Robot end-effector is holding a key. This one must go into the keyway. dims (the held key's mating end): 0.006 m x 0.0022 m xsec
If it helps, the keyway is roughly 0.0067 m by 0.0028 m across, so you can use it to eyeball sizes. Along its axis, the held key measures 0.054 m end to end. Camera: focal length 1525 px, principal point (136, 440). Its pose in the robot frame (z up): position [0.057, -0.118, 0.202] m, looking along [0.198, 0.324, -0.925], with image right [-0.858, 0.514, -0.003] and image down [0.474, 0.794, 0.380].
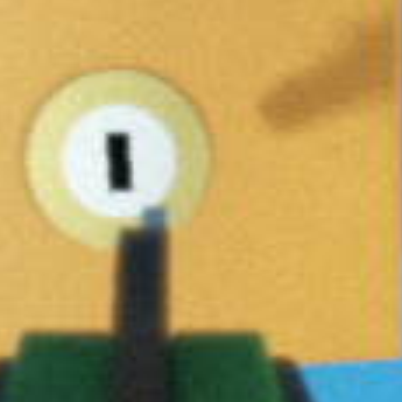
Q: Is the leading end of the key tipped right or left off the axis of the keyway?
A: right
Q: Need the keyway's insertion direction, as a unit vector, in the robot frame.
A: [0.00, 0.00, -1.00]
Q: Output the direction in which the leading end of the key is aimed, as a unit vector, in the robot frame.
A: [-0.03, 0.00, -1.00]
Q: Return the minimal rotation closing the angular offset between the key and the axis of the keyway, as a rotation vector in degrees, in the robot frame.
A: [0, -2, 0]
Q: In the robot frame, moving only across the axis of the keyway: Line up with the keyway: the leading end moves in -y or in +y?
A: -y
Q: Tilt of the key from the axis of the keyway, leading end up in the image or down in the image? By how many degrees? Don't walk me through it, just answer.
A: up, 1°
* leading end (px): (155, 214)
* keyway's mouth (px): (119, 161)
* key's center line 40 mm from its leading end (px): (144, 370)
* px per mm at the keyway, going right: 9.3
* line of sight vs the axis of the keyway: 12°
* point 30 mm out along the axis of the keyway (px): (114, 232)
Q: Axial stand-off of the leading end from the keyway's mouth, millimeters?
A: Hard to tell from nearly end-on: probably 17 to 35 mm. A look from the side would help.
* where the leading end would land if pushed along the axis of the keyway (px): (153, 155)
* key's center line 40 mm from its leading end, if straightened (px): (160, 358)
